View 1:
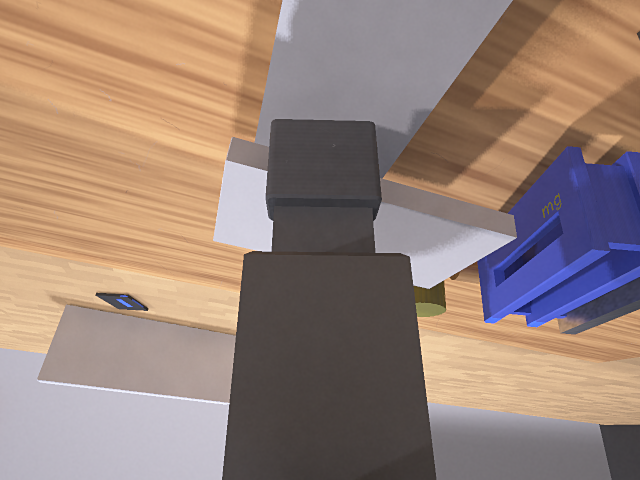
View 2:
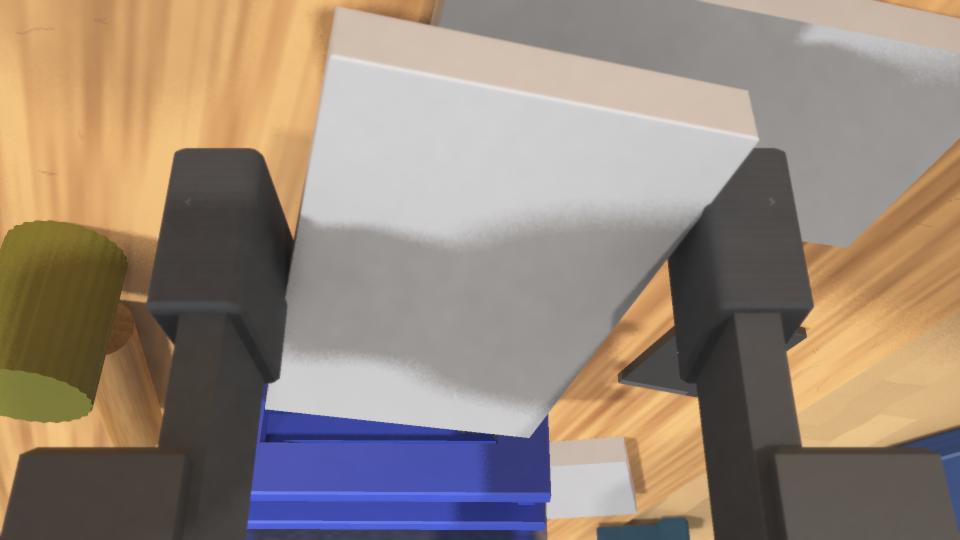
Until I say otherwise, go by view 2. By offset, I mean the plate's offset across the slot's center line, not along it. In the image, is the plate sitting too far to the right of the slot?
Yes
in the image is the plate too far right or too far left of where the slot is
too far right
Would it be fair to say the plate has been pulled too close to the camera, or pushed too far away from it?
pulled
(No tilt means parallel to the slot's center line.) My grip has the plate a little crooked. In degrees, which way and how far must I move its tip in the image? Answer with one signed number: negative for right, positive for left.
-15°
